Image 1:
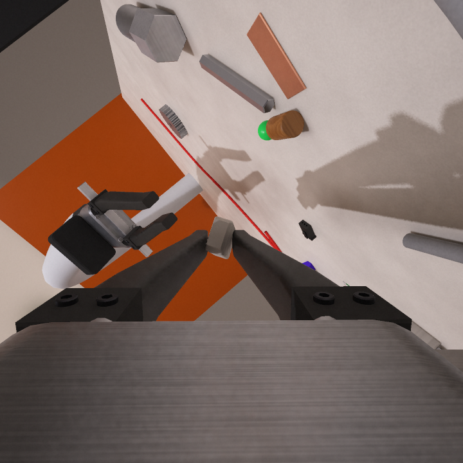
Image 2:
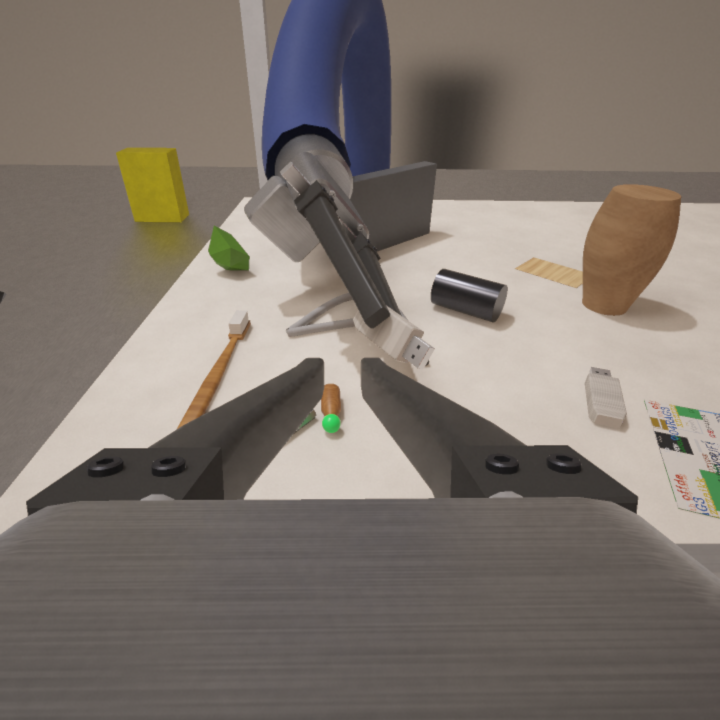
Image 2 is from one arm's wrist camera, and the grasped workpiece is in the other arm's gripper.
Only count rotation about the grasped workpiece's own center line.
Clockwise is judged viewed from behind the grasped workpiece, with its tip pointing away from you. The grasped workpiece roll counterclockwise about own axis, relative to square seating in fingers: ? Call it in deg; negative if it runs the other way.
-18
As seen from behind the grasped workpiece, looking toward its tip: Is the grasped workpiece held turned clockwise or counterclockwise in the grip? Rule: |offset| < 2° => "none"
clockwise
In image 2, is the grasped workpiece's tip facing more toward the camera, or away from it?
toward
